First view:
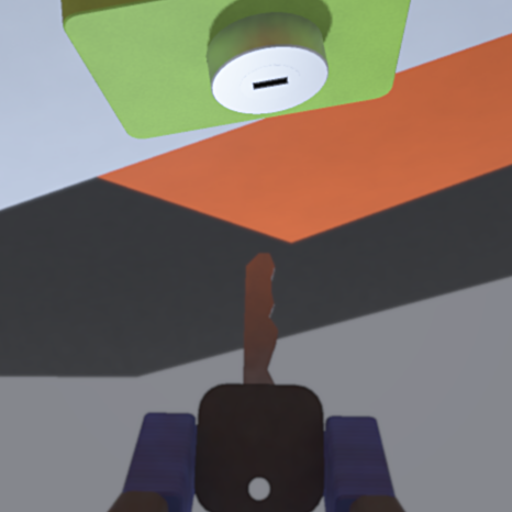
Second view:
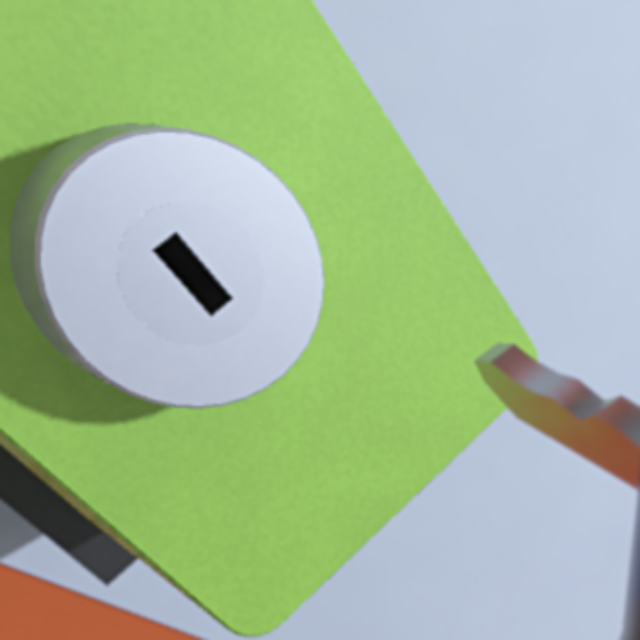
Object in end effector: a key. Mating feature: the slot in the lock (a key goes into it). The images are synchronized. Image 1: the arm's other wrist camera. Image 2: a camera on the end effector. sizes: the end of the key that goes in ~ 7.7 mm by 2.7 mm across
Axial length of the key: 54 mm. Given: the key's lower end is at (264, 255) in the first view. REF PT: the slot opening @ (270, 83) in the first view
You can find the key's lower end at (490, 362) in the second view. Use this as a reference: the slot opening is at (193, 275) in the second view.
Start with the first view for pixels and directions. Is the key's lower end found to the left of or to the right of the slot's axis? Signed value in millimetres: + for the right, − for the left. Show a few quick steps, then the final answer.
Tip at (264, 255), slot at (270, 83)
Gap along the axis ≈ 38.0 mm
Pushed straight in, it lands at (239, 103)
Its miss has a component of 33.6 px to the left
Scale that way ≈ 4.32 px/mm
Offset = 33.6 / 4.32 = 7.8 mm
Answer: -7.8

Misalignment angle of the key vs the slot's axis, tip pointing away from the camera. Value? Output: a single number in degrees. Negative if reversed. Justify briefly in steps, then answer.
If it were straight, the key would be seen about 73° from end-on
It's seen about 71° from end-on
Its tail end leans 73 - 71 = 2° nearer to the camera, so its tip points further from the camera
Answer: 2

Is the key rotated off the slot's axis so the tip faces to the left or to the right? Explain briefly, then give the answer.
Tip at (264, 255)
50 mm back along its center line: (259, 496)
If it were straight, that would be at (302, 492)
The difference has a component of 43.0 px to the left
At about 5.07 px/mm, that's 43.0 / 5.07 = 8.5 mm
Its tail end leans asin(8.5 / 50) = 10° that way, so its tip points to the right
Answer: right

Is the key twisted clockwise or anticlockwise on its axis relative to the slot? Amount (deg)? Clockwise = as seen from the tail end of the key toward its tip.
clockwise, 5°

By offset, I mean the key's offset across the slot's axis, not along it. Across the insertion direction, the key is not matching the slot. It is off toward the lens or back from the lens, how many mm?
Back from the lens, 6.5 mm.
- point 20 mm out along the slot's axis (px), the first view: (284, 163)
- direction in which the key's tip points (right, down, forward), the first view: [0.02, -0.95, 0.31]
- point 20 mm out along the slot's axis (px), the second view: (281, 304)
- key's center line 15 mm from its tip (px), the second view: (604, 426)
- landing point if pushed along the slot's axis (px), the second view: (294, 297)
